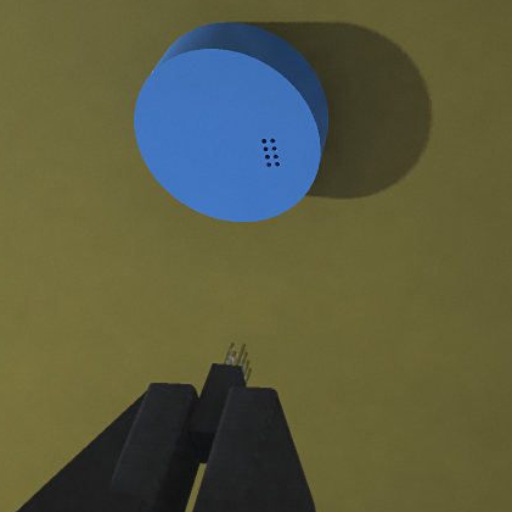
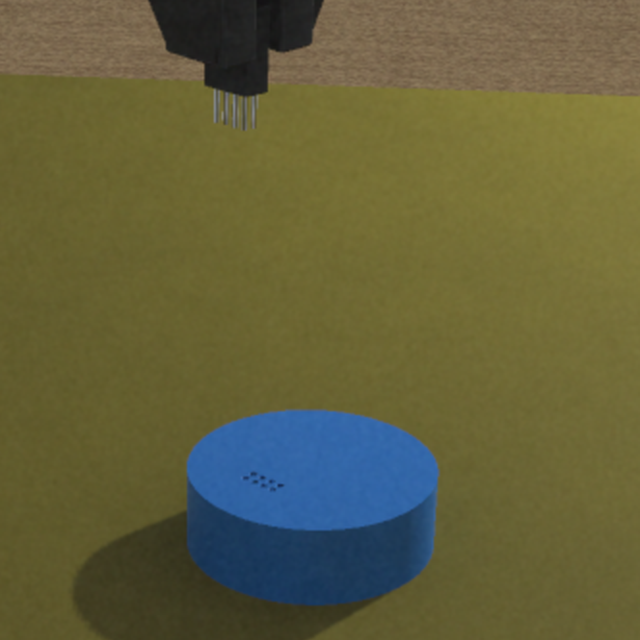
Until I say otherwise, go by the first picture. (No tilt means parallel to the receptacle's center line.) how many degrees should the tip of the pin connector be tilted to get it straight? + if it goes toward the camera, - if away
-3°

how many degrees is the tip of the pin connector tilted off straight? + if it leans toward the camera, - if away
+3°

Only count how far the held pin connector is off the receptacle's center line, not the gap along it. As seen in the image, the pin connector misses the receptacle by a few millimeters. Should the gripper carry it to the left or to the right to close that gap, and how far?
To the left, 8.6 mm

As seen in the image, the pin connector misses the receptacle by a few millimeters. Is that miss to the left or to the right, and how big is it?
To the right, 8.6 mm

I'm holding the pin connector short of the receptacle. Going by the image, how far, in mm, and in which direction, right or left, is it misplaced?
8.6 mm, right

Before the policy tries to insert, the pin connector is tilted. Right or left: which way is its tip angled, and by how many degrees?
Right, 2 degrees
